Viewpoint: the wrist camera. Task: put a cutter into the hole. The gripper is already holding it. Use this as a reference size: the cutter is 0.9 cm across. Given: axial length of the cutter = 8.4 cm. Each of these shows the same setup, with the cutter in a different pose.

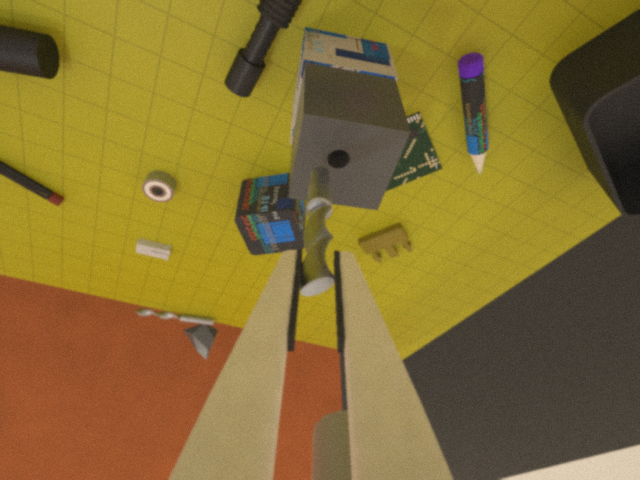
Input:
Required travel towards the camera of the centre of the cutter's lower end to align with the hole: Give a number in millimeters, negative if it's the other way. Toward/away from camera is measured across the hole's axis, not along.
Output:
-1.1

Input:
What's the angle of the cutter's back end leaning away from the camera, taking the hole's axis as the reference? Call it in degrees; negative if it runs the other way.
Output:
-21

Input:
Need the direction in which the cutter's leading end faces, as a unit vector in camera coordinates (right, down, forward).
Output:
[0.01, -0.46, 0.89]

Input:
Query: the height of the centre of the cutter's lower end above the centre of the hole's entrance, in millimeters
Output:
11.7

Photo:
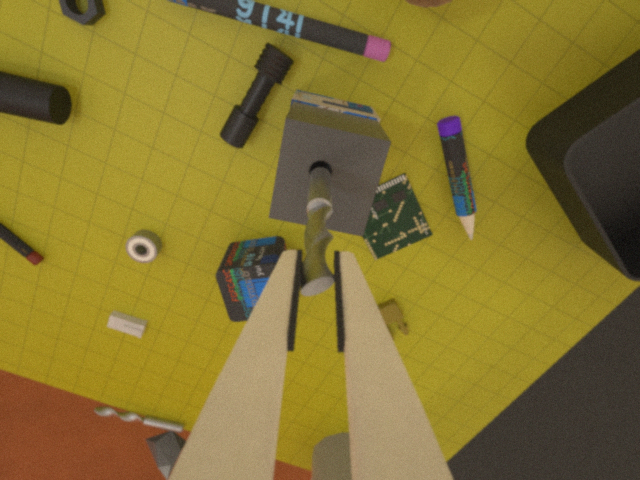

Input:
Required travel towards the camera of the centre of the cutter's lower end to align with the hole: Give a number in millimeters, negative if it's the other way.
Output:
-0.2

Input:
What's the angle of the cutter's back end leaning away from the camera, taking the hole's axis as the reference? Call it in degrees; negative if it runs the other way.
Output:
0

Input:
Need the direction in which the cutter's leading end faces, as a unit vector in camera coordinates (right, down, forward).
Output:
[0.01, -0.46, 0.89]

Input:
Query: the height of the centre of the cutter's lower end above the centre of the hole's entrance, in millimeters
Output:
6.9

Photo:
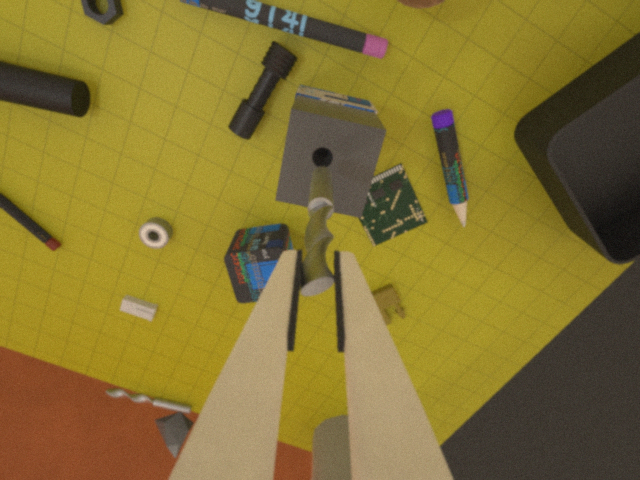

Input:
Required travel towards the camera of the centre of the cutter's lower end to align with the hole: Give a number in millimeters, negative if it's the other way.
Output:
0.0

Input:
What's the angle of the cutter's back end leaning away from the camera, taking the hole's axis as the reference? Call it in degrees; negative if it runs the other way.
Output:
0

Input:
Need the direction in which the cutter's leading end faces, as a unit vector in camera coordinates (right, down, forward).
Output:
[0.02, -0.46, 0.89]

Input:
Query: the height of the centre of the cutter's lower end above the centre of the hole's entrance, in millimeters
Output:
27.2

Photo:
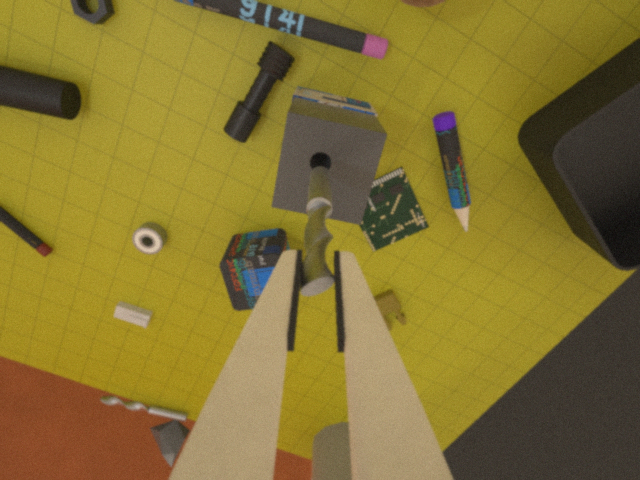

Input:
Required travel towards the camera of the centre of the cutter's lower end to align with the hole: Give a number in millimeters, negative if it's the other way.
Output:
0.0

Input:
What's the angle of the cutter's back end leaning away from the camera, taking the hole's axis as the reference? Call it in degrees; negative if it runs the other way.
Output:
0

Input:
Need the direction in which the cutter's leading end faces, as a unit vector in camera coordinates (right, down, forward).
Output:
[0.01, -0.46, 0.89]

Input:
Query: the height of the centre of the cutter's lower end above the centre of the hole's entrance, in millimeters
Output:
18.5

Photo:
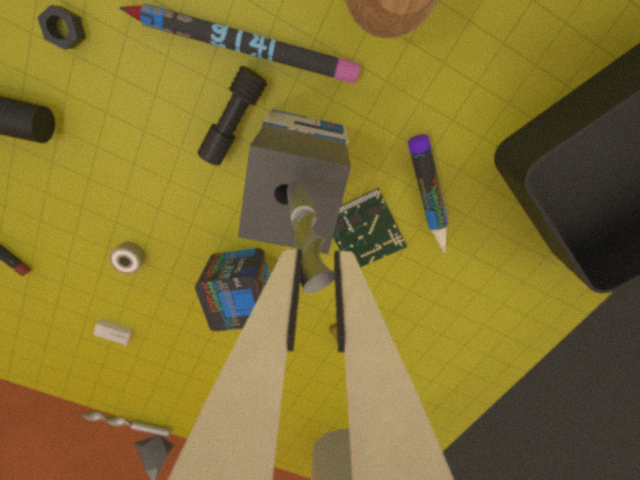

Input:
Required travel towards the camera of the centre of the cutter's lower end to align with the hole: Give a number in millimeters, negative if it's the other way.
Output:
-7.9

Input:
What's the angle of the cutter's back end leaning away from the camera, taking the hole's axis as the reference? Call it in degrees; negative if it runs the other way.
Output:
-7

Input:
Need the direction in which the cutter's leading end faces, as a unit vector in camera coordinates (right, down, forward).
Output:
[-0.12, -0.38, 0.92]

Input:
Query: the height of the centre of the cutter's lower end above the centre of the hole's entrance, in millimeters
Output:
11.6

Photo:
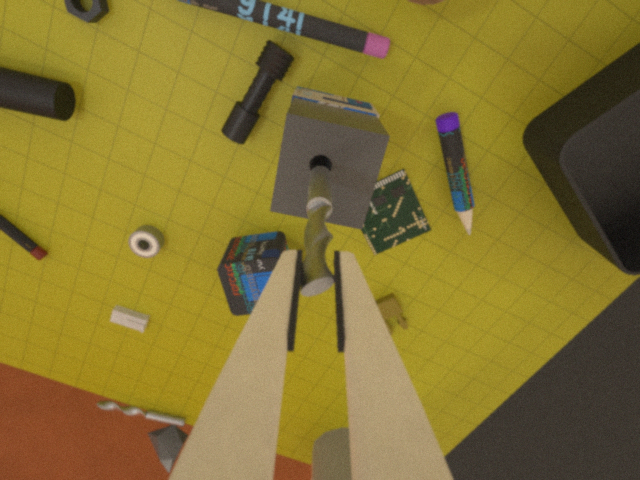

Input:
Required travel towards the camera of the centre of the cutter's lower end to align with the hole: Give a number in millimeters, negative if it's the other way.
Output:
+0.3

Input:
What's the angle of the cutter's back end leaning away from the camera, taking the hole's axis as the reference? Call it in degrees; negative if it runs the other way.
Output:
0

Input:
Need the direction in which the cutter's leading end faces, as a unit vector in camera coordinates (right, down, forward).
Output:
[0.01, -0.47, 0.88]

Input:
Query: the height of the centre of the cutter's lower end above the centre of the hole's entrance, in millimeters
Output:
11.9

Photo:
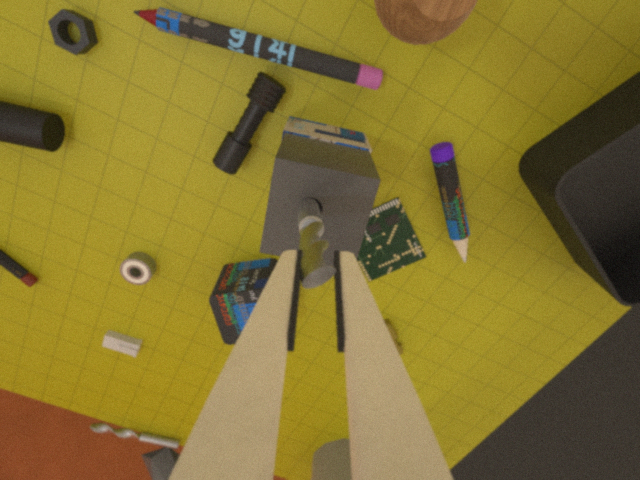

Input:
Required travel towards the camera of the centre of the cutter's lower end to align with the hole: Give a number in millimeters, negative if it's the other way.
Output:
-1.2

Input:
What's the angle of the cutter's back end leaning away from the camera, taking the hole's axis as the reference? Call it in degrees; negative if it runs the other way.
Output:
-12

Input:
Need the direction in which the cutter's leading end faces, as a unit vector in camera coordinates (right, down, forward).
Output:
[-0.06, -0.28, 0.96]

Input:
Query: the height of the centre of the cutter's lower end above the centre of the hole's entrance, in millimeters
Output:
1.4
